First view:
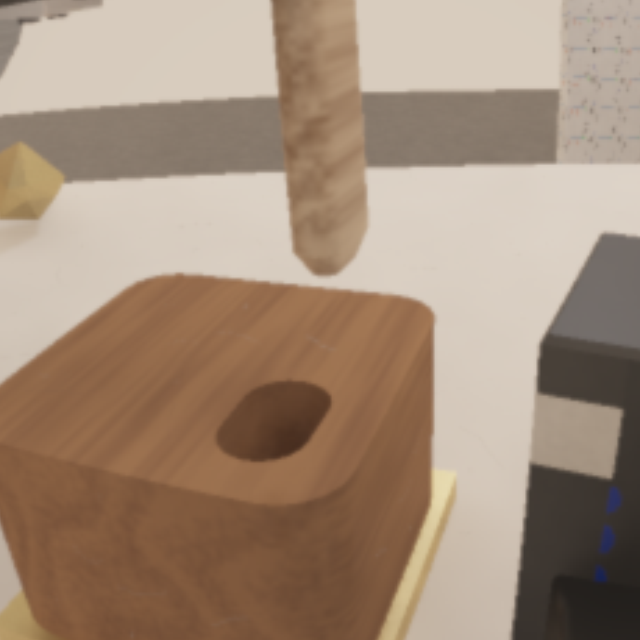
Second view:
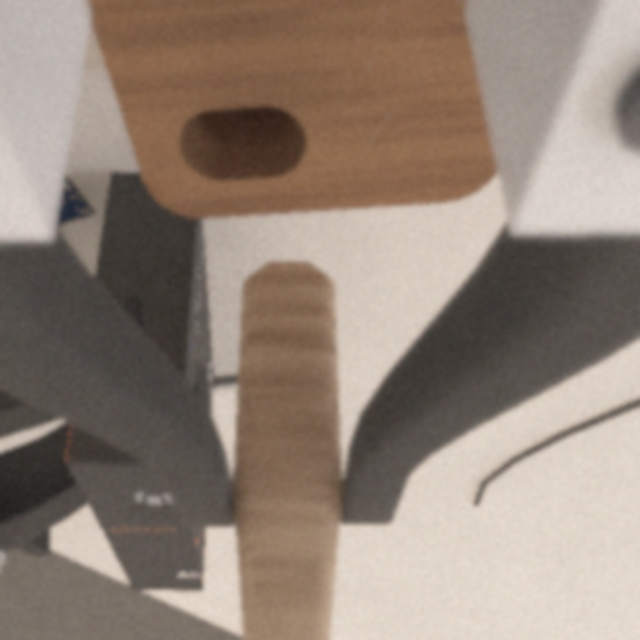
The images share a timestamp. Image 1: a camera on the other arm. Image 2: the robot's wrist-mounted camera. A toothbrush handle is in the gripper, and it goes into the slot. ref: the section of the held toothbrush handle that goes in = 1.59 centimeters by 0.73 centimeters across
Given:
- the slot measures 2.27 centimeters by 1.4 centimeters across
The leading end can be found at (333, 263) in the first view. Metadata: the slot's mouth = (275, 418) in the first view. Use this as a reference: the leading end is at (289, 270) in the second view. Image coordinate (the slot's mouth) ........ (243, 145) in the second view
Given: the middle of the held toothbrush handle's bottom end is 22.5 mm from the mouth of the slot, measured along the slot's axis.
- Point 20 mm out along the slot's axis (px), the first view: (264, 295)
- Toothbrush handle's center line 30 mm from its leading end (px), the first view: (318, 50)
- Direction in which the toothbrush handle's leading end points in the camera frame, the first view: [0.06, 0.92, 0.38]
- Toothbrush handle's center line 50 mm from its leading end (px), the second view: (287, 537)
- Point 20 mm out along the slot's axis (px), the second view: (240, 227)
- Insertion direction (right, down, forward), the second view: [-0.01, -0.90, 0.43]
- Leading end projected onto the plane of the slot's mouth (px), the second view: (288, 180)
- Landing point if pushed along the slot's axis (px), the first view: (340, 400)
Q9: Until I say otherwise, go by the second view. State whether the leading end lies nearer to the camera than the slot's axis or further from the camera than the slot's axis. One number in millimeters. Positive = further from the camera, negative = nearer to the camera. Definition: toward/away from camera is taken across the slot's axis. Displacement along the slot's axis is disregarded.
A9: +6.8
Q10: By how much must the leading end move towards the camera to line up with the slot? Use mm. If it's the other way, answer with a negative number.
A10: +6.8
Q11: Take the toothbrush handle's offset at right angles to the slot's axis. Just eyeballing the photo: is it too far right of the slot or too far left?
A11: It's too far right.
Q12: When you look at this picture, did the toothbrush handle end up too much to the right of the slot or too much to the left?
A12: right
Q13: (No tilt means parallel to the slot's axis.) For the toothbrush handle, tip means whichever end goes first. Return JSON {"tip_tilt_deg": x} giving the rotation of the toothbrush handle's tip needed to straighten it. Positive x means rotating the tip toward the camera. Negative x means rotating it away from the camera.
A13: {"tip_tilt_deg": 2}
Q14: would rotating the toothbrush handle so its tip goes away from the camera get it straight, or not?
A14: no
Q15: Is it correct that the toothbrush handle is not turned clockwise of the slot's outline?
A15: No
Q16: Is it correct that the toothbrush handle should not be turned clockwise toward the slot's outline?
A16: Yes
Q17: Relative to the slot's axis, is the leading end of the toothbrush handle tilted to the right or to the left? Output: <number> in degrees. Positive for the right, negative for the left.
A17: +1
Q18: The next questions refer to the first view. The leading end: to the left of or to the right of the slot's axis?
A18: Right
